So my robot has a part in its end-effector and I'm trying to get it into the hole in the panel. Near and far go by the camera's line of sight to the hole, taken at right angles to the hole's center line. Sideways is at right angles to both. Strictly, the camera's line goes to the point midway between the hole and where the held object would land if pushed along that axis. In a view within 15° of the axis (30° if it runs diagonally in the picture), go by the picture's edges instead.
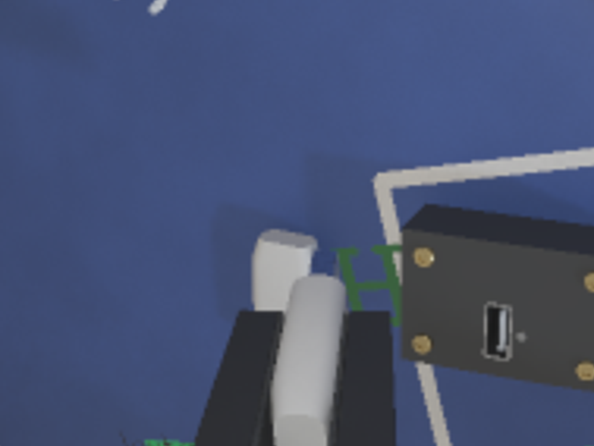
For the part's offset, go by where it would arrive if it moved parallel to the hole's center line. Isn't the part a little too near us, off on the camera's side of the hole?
Yes

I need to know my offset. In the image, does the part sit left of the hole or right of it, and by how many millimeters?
Left of it, 34 mm

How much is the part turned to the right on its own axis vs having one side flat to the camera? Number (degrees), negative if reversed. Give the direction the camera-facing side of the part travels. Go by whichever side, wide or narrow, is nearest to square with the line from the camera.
-11

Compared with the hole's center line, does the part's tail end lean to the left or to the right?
right

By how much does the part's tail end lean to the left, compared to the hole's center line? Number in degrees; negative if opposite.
-21
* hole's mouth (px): (497, 332)
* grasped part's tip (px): (327, 276)
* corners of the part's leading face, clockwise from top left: (312, 248), (337, 249), (341, 302), (317, 302)
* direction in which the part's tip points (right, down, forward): [-0.05, -0.43, 0.90]
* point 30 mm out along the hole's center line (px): (458, 402)
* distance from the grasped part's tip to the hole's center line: 35 mm
